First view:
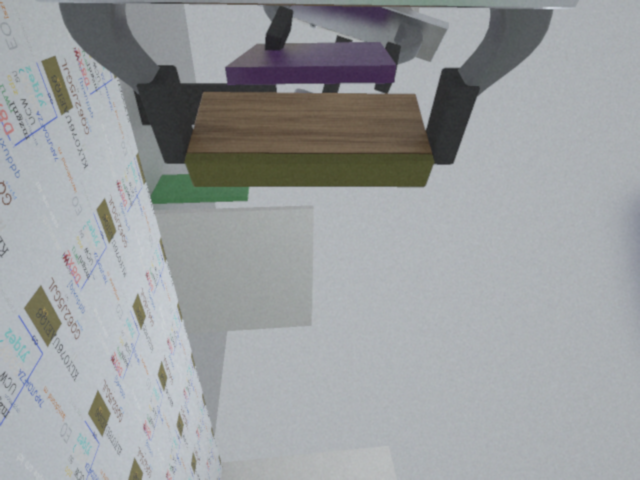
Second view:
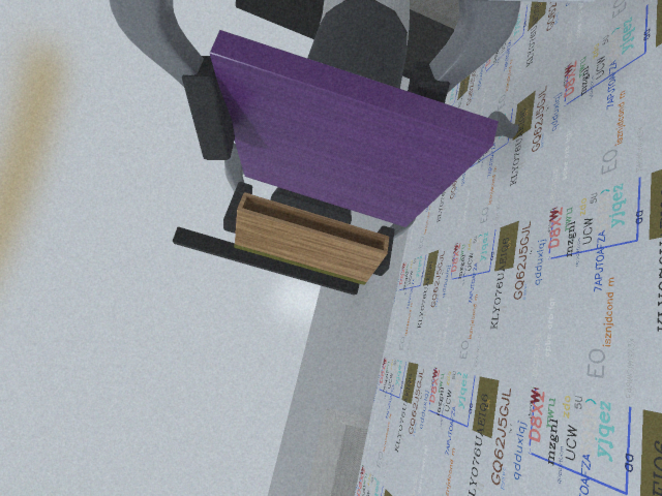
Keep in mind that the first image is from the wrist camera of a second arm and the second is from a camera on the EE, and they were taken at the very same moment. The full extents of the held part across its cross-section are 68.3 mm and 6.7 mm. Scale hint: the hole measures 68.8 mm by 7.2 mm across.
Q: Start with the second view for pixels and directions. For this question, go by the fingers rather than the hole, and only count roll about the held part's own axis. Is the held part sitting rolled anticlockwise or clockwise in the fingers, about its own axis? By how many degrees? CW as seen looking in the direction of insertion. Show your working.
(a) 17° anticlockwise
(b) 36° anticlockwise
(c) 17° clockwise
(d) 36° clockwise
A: Across its leading end, its midline runs from (247, 169) to (407, 220)
Square in the fingers, that would run from (242, 192) to (409, 197)
So it's rolled about 17° clockwise
So: c
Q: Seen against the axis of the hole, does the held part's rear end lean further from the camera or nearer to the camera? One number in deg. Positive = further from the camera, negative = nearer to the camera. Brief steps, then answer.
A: If it were straight, the held part would be seen about 42° from end-on
It's seen about 21° from end-on
Its rear end leans 42 - 21 = 21° nearer to the camera, so its leading end points further from the camera
So: -21
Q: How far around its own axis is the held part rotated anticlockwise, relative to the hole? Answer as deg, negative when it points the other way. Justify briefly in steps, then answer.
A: Across its leading end, its midline runs from (247, 169) to (407, 220)
Matched to the hole, that would run from (246, 172) to (408, 216)
So it's rolled about 2° clockwise
So: -2
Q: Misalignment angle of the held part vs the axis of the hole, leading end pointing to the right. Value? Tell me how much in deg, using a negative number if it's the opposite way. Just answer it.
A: 2
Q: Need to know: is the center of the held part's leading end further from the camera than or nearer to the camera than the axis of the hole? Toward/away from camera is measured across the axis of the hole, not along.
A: Nearer
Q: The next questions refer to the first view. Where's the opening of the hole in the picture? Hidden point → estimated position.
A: (310, 106)
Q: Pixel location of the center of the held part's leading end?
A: (309, 75)
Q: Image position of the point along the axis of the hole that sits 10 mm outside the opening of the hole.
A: (310, 90)
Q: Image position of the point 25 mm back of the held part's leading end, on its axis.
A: (313, 64)
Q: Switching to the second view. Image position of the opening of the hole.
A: (315, 223)
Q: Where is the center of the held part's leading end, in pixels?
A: (328, 194)
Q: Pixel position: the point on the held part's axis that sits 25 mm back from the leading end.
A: (334, 169)
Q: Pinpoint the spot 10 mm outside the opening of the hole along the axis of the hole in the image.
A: (320, 211)
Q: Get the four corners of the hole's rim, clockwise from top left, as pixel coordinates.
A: (246, 196), (385, 238), (383, 250), (242, 207)
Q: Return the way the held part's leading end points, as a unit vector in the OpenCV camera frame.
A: [-0.10, 0.22, 0.97]
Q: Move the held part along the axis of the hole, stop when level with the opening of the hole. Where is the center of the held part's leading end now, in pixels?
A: (314, 231)
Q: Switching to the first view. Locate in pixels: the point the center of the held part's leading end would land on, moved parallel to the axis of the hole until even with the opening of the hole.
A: (309, 117)
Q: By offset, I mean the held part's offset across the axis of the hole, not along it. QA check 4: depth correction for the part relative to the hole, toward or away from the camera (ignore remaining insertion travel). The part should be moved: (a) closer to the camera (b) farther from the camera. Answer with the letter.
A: a
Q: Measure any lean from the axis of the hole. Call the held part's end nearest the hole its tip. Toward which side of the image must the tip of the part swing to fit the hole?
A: Right
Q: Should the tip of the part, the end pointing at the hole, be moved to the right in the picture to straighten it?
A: Yes
